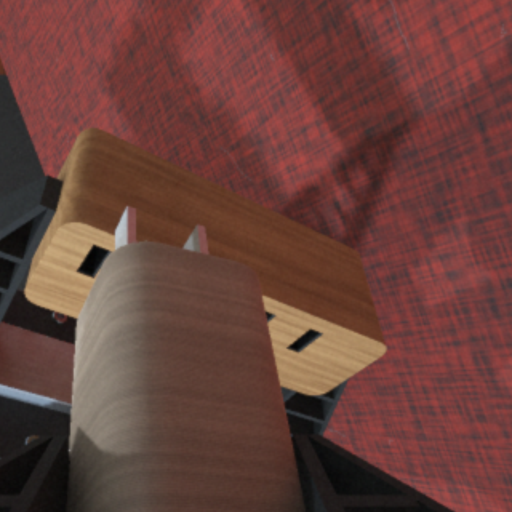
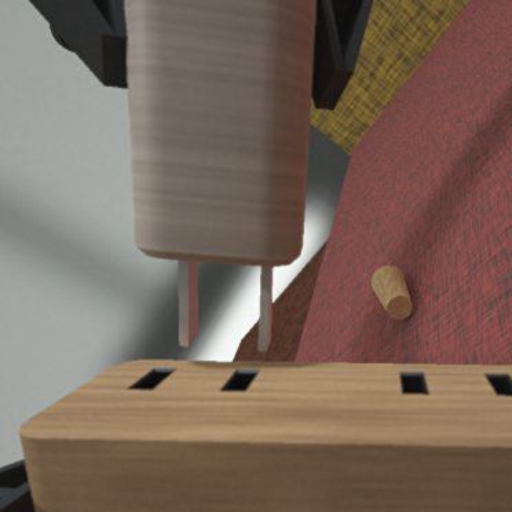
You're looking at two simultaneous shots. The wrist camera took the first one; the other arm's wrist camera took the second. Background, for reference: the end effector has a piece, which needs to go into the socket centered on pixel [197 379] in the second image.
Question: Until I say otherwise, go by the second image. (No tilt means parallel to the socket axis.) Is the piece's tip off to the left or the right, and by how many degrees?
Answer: The left, 5°
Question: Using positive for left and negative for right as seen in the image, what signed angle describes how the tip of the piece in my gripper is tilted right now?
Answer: 5°
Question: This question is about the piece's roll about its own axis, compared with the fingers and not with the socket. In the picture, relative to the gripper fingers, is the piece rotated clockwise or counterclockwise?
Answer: It's rotated clockwise.
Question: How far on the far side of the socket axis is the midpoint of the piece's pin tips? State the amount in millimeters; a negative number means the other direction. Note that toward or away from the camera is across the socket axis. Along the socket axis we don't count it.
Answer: 13.6
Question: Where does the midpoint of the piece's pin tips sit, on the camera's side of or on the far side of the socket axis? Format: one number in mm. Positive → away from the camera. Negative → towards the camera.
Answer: 13.6
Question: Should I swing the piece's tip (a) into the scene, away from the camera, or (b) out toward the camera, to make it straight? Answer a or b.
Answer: b
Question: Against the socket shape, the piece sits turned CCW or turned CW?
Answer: CCW
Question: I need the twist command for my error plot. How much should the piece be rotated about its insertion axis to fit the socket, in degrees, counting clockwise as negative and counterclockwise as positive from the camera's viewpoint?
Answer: -7°
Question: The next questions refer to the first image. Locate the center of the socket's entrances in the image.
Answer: (124,273)
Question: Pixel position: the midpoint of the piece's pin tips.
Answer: (160,227)
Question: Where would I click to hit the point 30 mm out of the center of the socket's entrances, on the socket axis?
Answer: (110,415)
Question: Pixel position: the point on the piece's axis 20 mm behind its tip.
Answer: (166,322)
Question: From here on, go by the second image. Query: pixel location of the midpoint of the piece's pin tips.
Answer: (227,344)
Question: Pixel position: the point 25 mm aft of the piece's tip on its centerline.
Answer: (229,194)
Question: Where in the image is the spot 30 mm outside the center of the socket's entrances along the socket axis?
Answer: (176,157)
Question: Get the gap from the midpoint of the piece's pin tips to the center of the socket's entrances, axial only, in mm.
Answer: 0.7
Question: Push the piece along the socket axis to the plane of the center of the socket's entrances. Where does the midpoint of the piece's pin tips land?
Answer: (227,348)
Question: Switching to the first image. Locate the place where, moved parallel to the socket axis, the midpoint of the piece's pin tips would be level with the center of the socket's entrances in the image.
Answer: (160,224)
